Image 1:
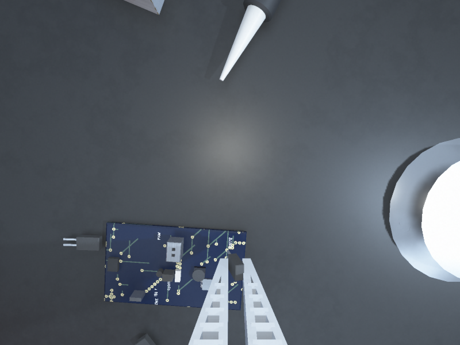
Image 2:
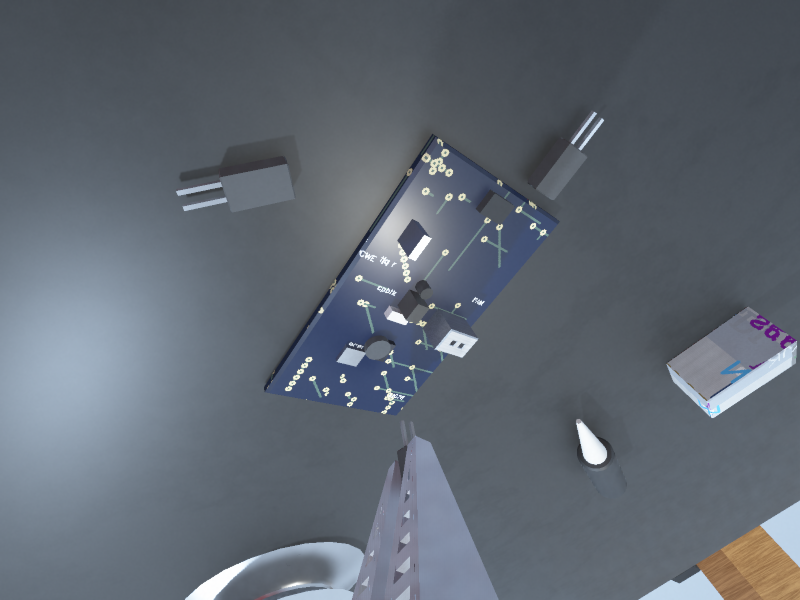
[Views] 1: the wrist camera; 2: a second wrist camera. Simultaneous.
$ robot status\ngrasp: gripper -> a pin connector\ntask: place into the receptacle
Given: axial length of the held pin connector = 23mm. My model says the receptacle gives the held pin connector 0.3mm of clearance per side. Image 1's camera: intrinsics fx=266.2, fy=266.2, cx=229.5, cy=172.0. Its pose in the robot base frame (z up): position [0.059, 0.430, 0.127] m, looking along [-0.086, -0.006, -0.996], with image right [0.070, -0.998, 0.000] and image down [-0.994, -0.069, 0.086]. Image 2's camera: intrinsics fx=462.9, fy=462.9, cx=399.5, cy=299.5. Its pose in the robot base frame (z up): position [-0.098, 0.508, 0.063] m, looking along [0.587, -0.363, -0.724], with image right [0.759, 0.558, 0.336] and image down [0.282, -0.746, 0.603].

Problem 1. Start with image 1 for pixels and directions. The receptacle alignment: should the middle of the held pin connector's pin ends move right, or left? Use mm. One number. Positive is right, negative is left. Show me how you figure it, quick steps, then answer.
Tip at [227, 254], receptacle at [173, 252]
Gap along the axis ≈ 2.4 mm
Pushed straight in, it lands at [227, 252]
Its miss has a component of 52.3 px right
Scale that way ≈ 1.75 px/mm
Offset = 52.3 / 1.75 = 29.9 mm
So: -29.9
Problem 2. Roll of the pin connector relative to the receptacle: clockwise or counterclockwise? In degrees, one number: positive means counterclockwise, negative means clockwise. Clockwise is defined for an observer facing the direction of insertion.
4
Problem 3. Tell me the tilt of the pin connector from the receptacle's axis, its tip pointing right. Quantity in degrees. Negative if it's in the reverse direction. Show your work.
Tip at [227, 254]
20 mm back along its center line: [238, 270]
If it were straight, that would be at [227, 270]
The difference has a component of 10.7 px right
At about 2.04 px/mm, that's 10.7 / 2.04 = 5.2 mm
Its rear end leans asin(5.2 / 20) = 15° that way, so its tip points left
So: -15
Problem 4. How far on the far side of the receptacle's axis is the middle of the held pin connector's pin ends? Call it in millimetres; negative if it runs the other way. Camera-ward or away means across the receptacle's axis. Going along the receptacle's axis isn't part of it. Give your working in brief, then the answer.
Image 1: tip at [227, 254], receptacle at [173, 252]
Image 2: tip at [406, 421], receptacle at [457, 344]
Let g be the gap along the axis, d the offset away from image 1's camera, and s the offset to the right in image 1
s ≈ 29.9 mm
In image 1 it looks -12.8 mm out along the axis: 0.41 g + 0.89 d - 0.2 s = -12.8
In image 2 it looks 12.0 mm out along the axis: 0.79 g - 0.59 d + 0.16 s = 12.0
Solving: g = 2.5 mm, d = -8.8 mm
So: -8.8
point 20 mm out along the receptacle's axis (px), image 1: [164, 268]
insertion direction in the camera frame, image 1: [0.00, -0.09, 1.00]
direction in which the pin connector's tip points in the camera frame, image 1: [-0.27, -0.11, 0.96]
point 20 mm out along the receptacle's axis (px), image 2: [490, 396]
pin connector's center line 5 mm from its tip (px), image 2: [409, 436]
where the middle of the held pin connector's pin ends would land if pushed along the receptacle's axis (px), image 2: [403, 415]
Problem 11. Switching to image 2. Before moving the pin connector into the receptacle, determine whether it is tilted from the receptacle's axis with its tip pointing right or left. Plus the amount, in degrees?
right, 13°
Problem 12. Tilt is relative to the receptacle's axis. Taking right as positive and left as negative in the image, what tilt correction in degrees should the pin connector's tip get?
-13°
